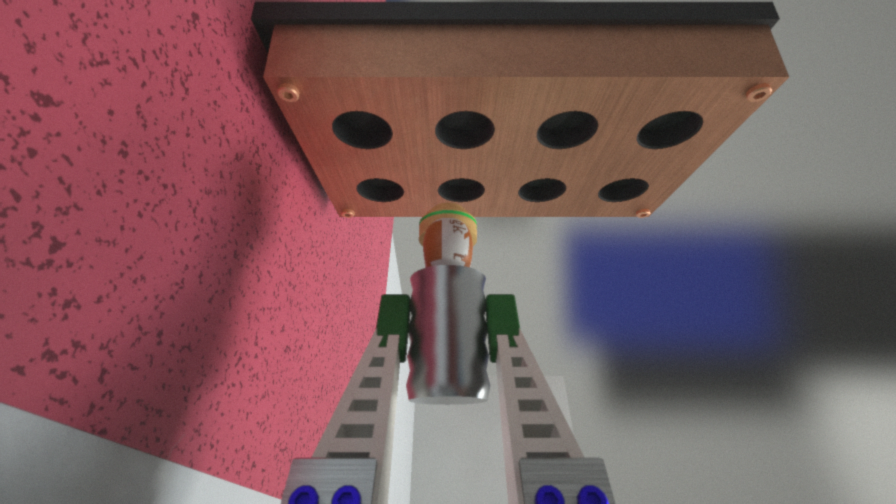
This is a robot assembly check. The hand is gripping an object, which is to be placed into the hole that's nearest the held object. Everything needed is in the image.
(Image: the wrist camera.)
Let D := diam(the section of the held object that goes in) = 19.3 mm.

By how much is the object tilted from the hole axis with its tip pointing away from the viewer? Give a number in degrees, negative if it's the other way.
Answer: +4
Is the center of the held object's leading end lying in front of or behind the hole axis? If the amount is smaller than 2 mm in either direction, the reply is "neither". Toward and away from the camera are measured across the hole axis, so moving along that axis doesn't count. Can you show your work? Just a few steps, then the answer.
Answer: Tip at [447, 211], hole at [464, 131]
Gap along the axis ≈ 27.8 mm
Pushed straight in, it lands at [447, 143]
Its miss has a component of 11.8 px away from the viewer
Scale that way ≈ 1.75 px/mm
Offset = 11.8 / 1.75 = 6.7 mm
Answer: Behind
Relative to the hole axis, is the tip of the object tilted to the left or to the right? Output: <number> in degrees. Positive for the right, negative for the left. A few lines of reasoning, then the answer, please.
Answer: Tip at [447, 211]
50 mm back along its center line: [448, 359]
If it were straight, that would be at [447, 361]
The difference has a component of 0.6 px to the right
At about 3.41 px/mm, that's 0.6 / 3.41 = 0.2 mm
Its back end leans asin(0.2 / 50) = 0° that way
Answer: 0
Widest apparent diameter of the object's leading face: 32 px
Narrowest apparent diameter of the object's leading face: 17 px
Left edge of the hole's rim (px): [436, 131]
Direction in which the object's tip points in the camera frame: [0.00, -0.90, 0.43]
